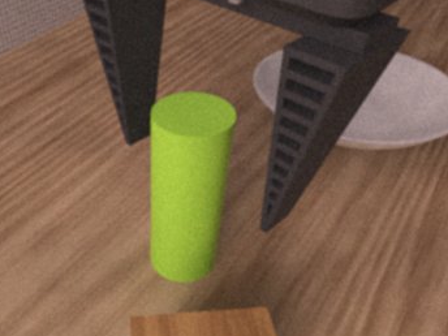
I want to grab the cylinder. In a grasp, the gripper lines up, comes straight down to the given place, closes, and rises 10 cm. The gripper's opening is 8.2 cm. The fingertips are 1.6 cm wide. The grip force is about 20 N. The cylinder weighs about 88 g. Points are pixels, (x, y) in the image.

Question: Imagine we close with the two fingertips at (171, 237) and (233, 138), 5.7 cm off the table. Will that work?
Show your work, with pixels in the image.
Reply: Way in: clear.
The fingers overlap it by 3.6 cm from their tips.
Width at the pads: 3.6 cm
Once gripped, the pads press on it head-on.
Weight: about 88 g
Center of mass: (187, 195), 0.9 cm horizontally from the middle of where it's gripped
The pads can hold that.
Answer: Yes
